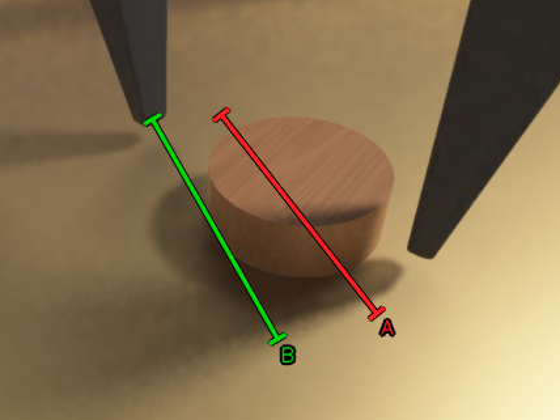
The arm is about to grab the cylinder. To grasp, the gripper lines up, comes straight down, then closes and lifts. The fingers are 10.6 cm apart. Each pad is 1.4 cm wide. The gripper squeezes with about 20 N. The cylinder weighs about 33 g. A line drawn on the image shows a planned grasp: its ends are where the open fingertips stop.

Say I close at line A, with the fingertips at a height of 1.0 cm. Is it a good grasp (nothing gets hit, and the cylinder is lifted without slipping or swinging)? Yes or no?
Yes
